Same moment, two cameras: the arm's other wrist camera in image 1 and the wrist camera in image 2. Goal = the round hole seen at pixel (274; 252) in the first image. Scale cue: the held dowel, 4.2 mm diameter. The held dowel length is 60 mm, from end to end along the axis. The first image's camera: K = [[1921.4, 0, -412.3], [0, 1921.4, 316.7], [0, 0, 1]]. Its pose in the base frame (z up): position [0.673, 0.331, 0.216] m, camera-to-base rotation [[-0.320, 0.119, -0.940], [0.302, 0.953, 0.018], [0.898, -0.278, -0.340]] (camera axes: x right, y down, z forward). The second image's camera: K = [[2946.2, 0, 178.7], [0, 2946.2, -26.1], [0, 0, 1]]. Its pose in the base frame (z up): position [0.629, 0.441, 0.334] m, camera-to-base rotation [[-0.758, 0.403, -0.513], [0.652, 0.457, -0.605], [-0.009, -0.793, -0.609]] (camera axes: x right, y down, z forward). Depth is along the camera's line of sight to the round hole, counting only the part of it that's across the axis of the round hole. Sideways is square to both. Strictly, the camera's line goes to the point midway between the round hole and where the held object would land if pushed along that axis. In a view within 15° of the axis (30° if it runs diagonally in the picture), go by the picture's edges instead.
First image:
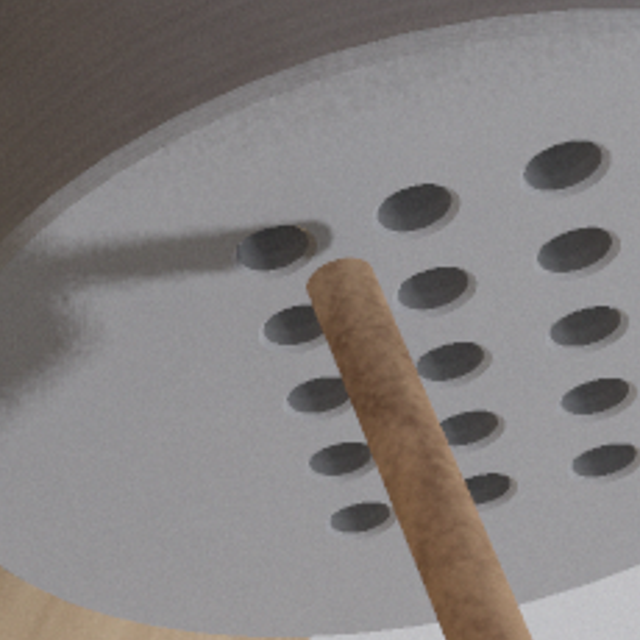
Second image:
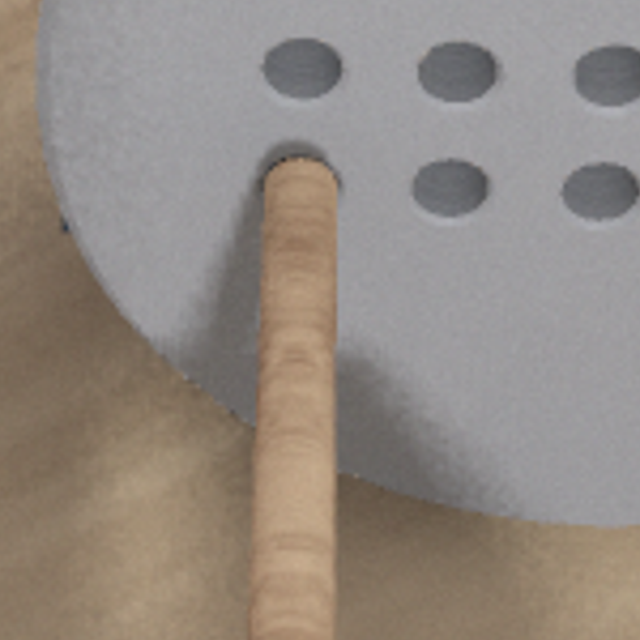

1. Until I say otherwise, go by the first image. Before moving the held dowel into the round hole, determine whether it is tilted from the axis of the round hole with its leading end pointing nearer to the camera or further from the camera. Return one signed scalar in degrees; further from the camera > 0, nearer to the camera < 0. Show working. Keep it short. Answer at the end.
If it were straight, the held dowel would be seen about 53° from end-on
It's seen about 53° from end-on
Its back end leans 53 - 53 = 0°
Answer: 0
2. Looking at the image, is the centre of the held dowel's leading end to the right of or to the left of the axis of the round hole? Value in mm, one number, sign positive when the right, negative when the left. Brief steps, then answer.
Leading end at (338, 277), round hole at (274, 252)
Gap along the axis ≈ 3.4 mm
Pushed straight in, it lands at (325, 238)
Its miss has a component of 53.8 px to the right
Scale that way ≈ 15.99 px/mm
Offset = 53.8 / 15.99 = 3.4 mm
Answer: 3.4
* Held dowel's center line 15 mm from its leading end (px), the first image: (415, 462)
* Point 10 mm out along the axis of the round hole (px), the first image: (309, 371)
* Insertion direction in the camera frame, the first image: [0.00, -0.77, 0.63]
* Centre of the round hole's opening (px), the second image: (300, 189)
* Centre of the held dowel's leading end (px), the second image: (300, 184)
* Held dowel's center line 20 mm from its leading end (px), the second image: (295, 417)
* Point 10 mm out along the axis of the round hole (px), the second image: (297, 304)
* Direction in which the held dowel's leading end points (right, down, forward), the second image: [0.05, -0.56, 0.83]
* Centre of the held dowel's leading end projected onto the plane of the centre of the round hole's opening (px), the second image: (301, 147)
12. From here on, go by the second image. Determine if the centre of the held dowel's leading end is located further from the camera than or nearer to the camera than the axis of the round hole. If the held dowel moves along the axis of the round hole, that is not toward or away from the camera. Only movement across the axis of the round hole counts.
Nearer
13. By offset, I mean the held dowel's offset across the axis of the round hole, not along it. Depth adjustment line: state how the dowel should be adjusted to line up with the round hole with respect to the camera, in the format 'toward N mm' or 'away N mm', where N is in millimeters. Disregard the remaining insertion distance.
away 3.4 mm
